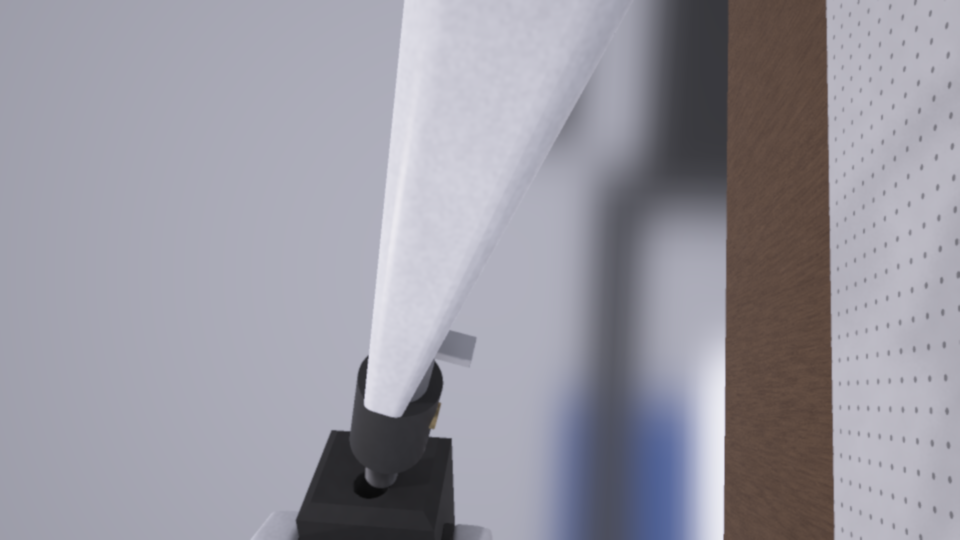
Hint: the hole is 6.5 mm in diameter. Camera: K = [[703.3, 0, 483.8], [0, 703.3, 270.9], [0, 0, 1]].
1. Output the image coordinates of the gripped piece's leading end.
(381, 473)

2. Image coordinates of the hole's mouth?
(371, 483)

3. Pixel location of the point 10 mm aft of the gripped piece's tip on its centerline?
(386, 446)

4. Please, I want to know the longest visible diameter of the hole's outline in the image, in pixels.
37 px

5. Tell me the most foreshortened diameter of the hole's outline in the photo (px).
27 px

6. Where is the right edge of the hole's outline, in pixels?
(389, 480)

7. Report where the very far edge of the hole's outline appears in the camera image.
(370, 470)

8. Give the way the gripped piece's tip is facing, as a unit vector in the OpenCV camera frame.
[-0.20, 0.67, 0.72]

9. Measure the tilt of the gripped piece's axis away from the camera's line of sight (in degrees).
27°

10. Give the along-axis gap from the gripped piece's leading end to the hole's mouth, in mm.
1.1 mm

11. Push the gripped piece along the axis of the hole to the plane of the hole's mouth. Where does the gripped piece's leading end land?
(381, 477)

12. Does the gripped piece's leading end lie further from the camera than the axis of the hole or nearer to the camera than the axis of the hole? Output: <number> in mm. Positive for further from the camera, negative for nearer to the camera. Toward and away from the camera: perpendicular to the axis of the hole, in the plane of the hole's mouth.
1.0

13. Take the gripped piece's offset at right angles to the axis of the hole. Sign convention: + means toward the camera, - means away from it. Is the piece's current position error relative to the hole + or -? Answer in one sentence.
The error is -.

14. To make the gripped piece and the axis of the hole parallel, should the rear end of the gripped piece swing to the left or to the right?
left

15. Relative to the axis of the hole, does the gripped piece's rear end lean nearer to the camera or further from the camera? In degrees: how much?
nearer, 18°

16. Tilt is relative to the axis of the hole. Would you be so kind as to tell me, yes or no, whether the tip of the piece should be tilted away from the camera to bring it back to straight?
No

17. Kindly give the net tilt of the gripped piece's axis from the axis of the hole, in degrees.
20°
